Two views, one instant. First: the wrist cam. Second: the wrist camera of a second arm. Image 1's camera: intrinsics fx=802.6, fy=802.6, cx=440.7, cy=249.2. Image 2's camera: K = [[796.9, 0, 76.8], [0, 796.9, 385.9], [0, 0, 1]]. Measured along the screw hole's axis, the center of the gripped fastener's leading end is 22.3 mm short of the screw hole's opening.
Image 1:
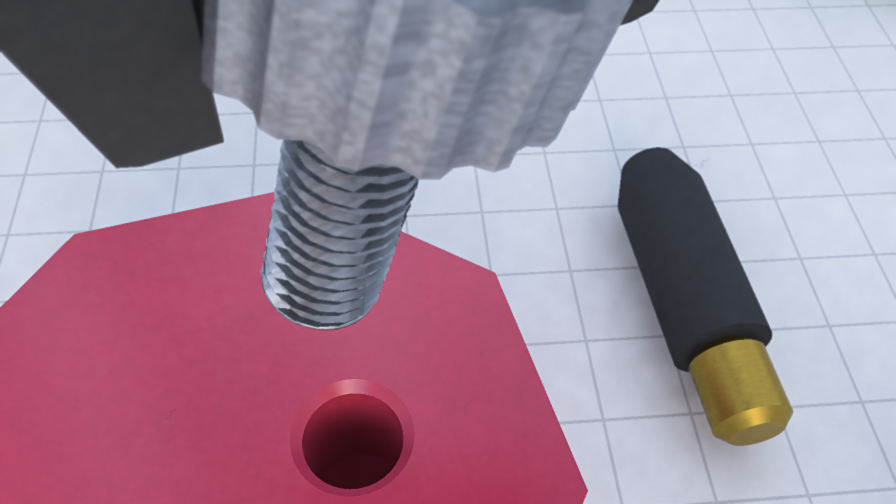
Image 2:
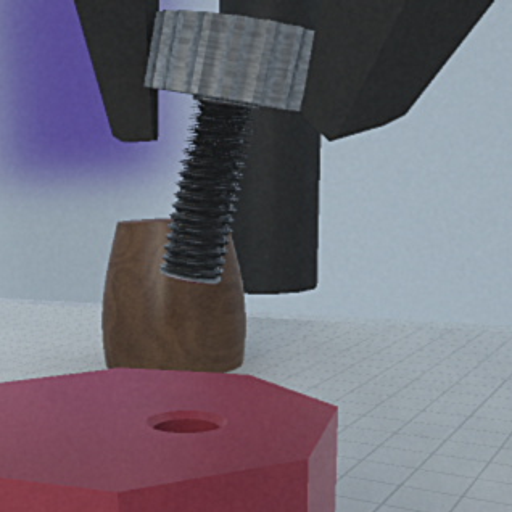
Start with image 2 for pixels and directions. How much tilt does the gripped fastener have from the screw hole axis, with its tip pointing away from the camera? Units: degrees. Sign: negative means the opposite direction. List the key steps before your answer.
If it were straight, the gripped fastener would be seen about 84° from end-on
It's seen about 79° from end-on
Its top leans 84 - 79 = 5° nearer to the camera, so its tip points further from the camera
Answer: 5
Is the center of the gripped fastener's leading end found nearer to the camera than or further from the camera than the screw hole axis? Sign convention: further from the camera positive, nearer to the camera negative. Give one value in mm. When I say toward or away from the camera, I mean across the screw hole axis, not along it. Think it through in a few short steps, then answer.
Image 2: tip at [189, 276], screw hole at [185, 421]
Image 1: tip at [320, 282], screw hole at [352, 435]
Let g be the gap along the axis, d the offset away from image 2's camera, and s the offset to the right in image 2
s ≈ 0.9 mm
In image 2 it looks 22.6 mm out along the axis: 0.96 g + 0.28 d = 22.6
In image 1 it looks 12.6 mm out along the axis: 0.39 g + 0.84 d + 0.38 s = 12.6
Solving: g = 22.3 mm, d = 4.2 mm
Answer: 4.2
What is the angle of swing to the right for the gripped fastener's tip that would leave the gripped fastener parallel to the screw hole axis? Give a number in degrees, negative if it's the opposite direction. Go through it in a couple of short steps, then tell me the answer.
Tip at [189, 276]
30 mm back along its center line: [231, 72]
If it were straight, that would be at [186, 72]
The difference has a component of 44.1 px to the right
At about 6.99 px/mm, that's 44.1 / 6.99 = 6.3 mm
Its top leans asin(6.3 / 30) = 12° that way, so its tip points to the left
Answer: 12
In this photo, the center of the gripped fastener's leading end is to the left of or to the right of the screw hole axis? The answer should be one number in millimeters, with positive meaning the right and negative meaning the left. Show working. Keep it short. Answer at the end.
Tip at [189, 276], screw hole at [185, 421]
Gap along the axis ≈ 22.3 mm
Pushed straight in, it lands at [191, 414]
Its miss has a component of 5.9 px to the right
Scale that way ≈ 6.3 px/mm
Offset = 5.9 / 6.3 = 0.9 mm
Answer: 0.9
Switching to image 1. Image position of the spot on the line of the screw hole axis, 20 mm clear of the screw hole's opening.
[339, 338]
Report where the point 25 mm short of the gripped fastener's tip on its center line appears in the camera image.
[382, 43]
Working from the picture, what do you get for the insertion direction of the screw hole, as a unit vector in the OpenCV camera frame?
[-0.03, 0.59, 0.81]
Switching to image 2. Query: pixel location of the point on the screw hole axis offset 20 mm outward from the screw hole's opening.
[183, 294]
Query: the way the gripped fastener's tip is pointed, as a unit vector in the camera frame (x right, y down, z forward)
[-0.15, 0.93, 0.35]
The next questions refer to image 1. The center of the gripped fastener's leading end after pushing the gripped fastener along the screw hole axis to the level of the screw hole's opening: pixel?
[338, 399]
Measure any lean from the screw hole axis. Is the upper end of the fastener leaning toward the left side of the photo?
No
